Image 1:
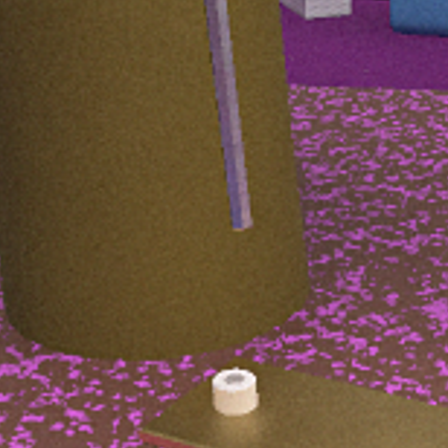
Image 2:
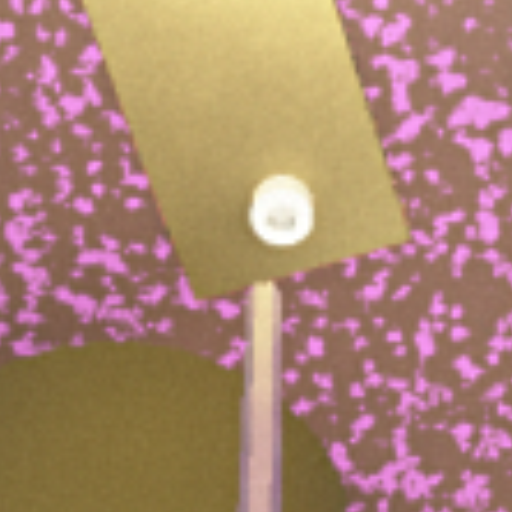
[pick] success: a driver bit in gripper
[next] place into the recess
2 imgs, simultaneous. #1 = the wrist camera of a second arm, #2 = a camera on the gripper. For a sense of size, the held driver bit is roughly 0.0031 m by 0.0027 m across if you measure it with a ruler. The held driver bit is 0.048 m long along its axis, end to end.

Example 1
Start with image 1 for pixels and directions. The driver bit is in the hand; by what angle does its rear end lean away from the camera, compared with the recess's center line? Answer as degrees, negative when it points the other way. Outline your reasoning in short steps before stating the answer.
If it were straight, the driver bit would be seen about 69° from end-on
It's seen about 70° from end-on
Its rear end leans 70 - 69 = 1° further from the camera, so its tip points nearer to the camera
=> 1

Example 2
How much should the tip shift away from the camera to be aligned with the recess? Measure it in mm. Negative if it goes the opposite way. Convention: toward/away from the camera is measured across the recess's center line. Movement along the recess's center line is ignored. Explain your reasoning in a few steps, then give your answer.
Image 1: tip at x=241, y=226, recess at x=233, y=378
Image 2: tip at x=264, y=294, recess at x=281, y=219
Let g be the gap along the axis, d the offset away from image 1's camera, and s the offset to the right in image 1
s ≈ 3.1 mm
In image 1 it looks 21.6 mm out along the axis: 0.88 g + 0.48 d = 21.6
In image 2 it looks -1.3 mm across the axis (right is positive): -0.57 d - 0.82 s = -1.3
Solving: g = 25.7 mm, d = -2.2 mm
=> 2.2

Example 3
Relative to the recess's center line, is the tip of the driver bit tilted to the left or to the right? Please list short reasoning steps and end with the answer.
Tip at x=241, y=226
20 mm back along its center line: x=224, y=84
If it were straight, that would be at x=230, y=85
The difference has a component of 5.5 px to the left
At about 7.52 px/mm, that's 5.5 / 7.52 = 0.7 mm
Its rear end leans asin(0.7 / 20) = 2° that way, so its tip points to the right
=> Right

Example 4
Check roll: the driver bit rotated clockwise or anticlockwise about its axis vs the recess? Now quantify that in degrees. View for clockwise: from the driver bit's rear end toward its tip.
Hard to tell from this view: somewhere between 28 degrees clockwise and 13 degrees anticlockwise. I'd look again from closer, or from another side.
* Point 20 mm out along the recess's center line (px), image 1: x=222, y=259
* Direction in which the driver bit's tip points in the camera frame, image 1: [0.06, 0.84, 0.53]
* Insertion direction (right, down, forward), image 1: [0.02, 0.84, 0.55]
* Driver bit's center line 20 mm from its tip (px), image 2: x=262, y=416
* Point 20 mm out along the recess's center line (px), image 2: x=278, y=300
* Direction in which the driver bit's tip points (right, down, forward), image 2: [-0.03, -0.31, 0.95]
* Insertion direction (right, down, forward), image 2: [-0.01, -0.27, 0.96]
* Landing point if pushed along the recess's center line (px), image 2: x=271, y=189
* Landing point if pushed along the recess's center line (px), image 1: x=254, y=383
